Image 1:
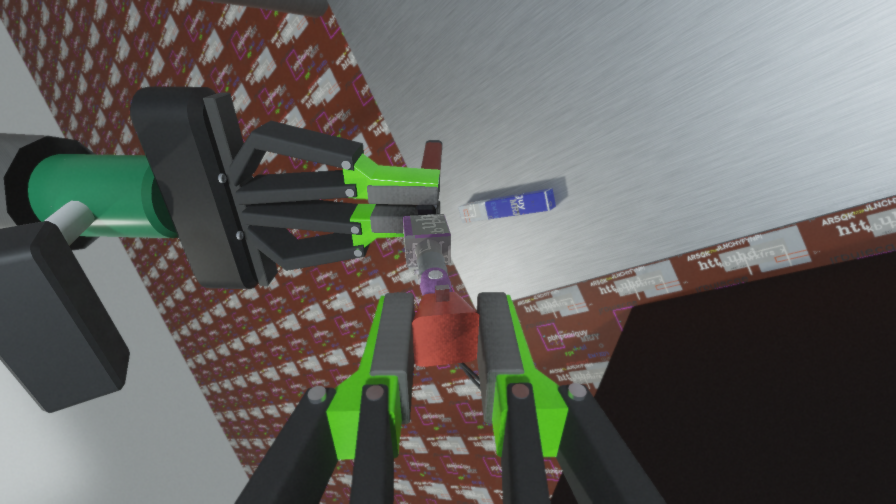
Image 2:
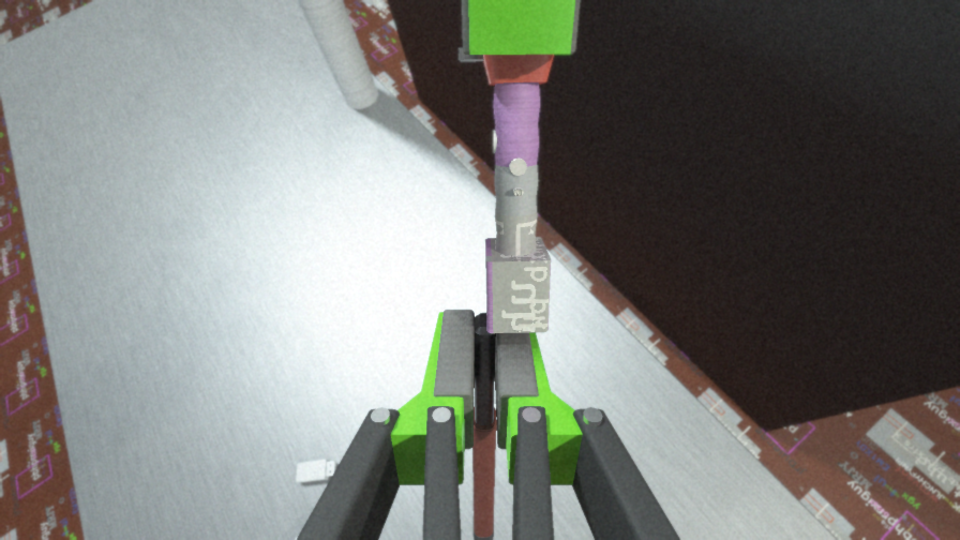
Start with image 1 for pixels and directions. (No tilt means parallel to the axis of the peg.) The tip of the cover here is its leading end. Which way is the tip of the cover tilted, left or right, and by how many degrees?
Left, 8 degrees
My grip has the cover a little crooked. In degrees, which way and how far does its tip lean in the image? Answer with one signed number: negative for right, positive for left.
8°
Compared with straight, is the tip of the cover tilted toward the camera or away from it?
The tip is tilted 3° away from the camera.
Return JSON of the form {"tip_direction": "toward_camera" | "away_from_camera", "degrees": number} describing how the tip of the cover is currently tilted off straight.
{"tip_direction": "away_from_camera", "degrees": 3}
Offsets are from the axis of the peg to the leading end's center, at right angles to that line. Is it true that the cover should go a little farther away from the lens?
No
